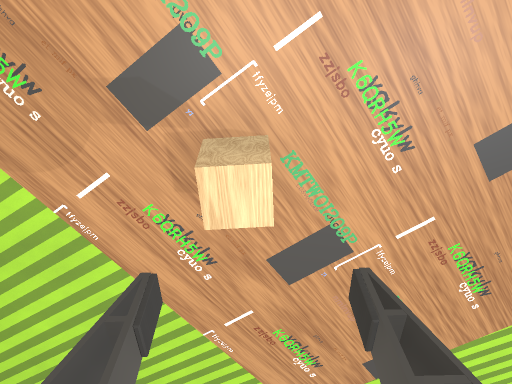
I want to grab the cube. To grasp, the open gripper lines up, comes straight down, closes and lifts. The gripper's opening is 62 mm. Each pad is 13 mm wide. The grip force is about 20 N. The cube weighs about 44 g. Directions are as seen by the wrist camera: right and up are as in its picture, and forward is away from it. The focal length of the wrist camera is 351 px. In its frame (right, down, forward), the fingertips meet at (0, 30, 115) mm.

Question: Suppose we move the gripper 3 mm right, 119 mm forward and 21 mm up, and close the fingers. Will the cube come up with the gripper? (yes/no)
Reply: no

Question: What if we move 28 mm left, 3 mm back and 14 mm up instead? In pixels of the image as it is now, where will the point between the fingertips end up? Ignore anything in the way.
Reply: (168, 242)

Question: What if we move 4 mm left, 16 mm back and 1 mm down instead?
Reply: (240, 301)
